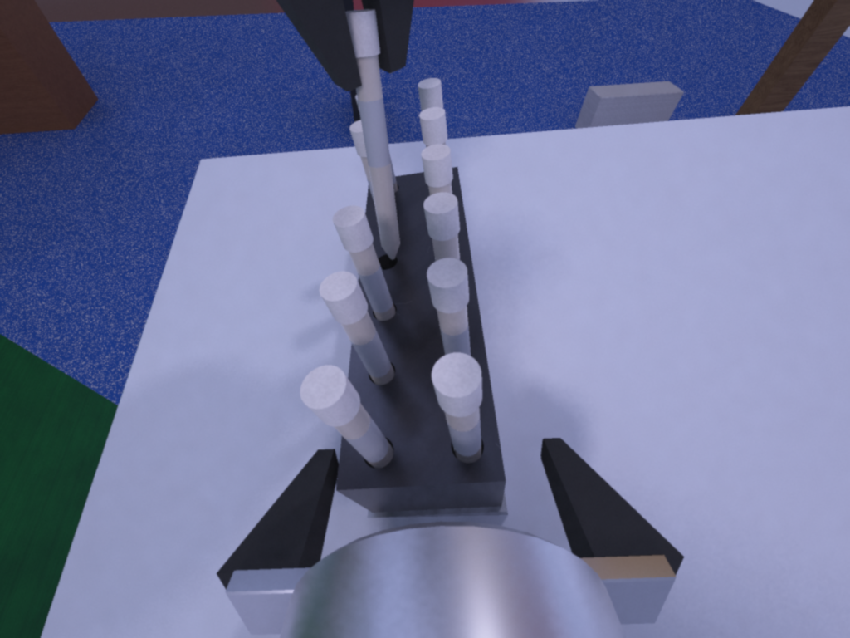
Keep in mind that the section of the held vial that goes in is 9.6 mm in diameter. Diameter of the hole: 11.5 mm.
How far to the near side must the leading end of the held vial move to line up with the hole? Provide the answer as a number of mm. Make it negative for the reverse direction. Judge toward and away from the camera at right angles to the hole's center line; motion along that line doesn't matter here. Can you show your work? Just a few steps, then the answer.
Leading end at (392, 258), hole at (386, 261)
Gap along the axis ≈ 0.4 mm
Pushed straight in, it lands at (392, 258)
Its miss has a component of 1.3 px to the far side
Scale that way ≈ 1.32 px/mm
Offset = 1.3 / 1.32 = 1.0 mm
Answer: +1.0
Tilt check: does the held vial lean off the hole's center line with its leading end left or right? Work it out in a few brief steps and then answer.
Leading end at (392, 258)
50 mm back along its center line: (379, 161)
If it were straight, that would be at (367, 172)
The difference has a component of 14.8 px right
At about 2.37 px/mm, that's 14.8 / 2.37 = 6.2 mm
Its rear end leans asin(6.2 / 50) = 7° that way, so its leading end points left
Answer: Left
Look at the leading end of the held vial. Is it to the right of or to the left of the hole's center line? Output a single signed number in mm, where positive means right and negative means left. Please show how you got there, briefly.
Leading end at (392, 258), hole at (386, 261)
Gap along the axis ≈ 0.4 mm
Pushed straight in, it lands at (392, 258)
Its miss has a component of 6.7 px right
Scale that way ≈ 1.91 px/mm
Offset = 6.7 / 1.91 = 3.5 mm
Answer: +3.5
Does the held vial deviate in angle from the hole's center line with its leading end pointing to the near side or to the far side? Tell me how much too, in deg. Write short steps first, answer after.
If it were straight, the held vial would be seen about 47° from end-on
It's seen about 56° from end-on
Its rear end leans 56 - 47 = 9° to the far side, so its leading end points to the near side
Answer: 9 degrees to the near side
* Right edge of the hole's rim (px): (397, 258)
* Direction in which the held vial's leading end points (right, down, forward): [0.07, 0.72, 0.69]
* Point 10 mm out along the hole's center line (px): (382, 247)
